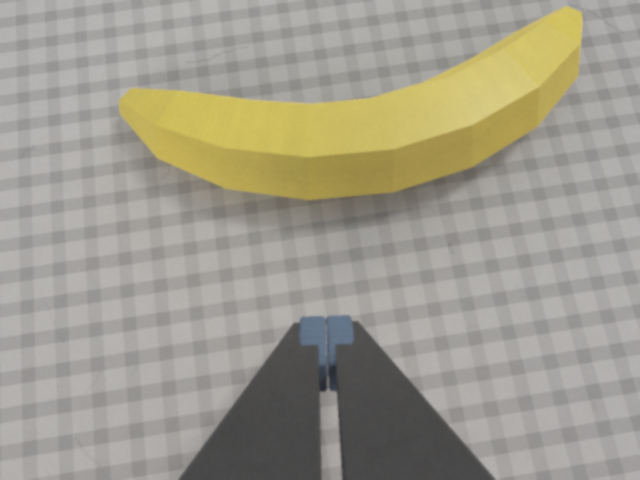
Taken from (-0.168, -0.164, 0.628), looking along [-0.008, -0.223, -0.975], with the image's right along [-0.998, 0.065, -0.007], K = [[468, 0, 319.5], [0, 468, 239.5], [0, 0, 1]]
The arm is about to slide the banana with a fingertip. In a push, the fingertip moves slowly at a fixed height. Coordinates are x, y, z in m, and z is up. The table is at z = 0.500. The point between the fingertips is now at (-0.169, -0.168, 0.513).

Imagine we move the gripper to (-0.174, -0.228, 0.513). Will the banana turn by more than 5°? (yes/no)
yes

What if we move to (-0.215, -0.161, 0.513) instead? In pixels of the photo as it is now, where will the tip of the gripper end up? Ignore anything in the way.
(518, 344)

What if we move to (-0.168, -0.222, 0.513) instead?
(308, 124)

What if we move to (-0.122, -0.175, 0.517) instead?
(121, 310)

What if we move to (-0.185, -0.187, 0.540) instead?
(401, 218)

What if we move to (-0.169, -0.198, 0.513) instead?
(318, 207)
